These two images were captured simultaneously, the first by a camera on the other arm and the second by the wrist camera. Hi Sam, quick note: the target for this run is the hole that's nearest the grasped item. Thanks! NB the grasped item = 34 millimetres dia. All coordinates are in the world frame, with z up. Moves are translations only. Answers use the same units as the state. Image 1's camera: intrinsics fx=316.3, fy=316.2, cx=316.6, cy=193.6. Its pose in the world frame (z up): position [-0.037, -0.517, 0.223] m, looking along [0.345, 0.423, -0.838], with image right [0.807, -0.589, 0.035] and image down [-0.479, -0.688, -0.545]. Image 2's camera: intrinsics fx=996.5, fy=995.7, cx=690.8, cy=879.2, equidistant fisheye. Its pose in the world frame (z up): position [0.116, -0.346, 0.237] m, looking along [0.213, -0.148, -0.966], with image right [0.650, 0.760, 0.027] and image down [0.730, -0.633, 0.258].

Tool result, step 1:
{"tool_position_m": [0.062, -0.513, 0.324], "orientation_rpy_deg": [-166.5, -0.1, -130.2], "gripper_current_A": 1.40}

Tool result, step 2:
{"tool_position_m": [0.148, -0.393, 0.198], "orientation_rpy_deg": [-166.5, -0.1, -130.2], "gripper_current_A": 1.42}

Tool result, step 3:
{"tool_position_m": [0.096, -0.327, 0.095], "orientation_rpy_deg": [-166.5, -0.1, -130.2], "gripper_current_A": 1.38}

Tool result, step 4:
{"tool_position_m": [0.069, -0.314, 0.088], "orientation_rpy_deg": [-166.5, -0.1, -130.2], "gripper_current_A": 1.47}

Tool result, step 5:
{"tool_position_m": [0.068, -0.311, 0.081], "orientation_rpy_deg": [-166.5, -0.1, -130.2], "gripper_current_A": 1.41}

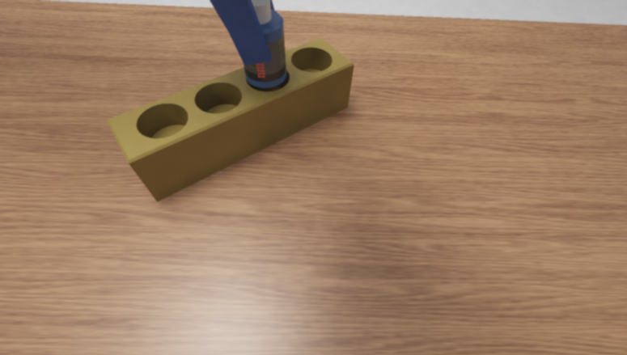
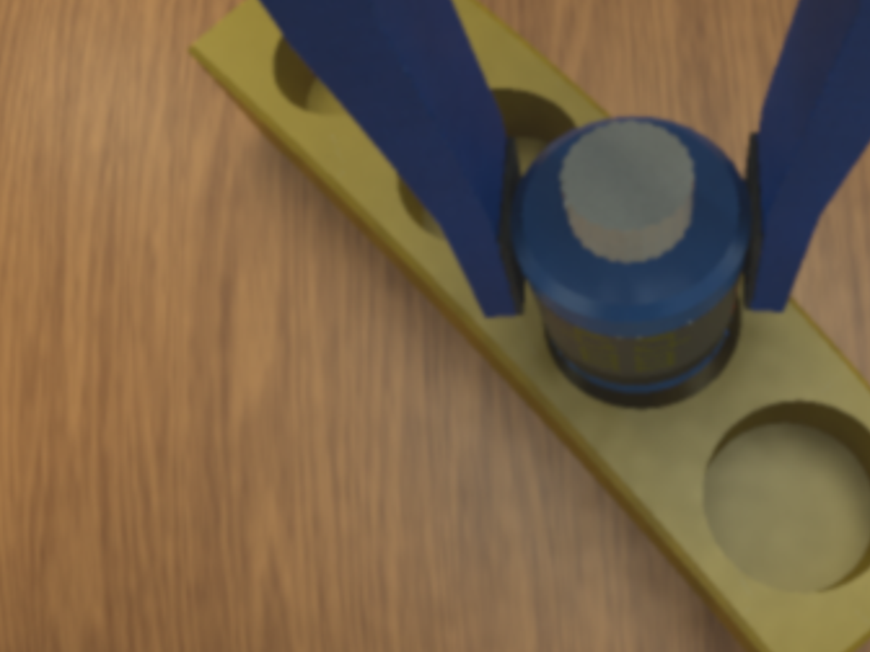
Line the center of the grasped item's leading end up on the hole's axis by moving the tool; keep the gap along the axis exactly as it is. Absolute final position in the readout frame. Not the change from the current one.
[0.069, -0.311, 0.081]

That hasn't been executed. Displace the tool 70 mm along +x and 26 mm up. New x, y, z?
[0.138, -0.311, 0.107]

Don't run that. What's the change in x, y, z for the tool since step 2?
[-0.080, 0.082, -0.117]
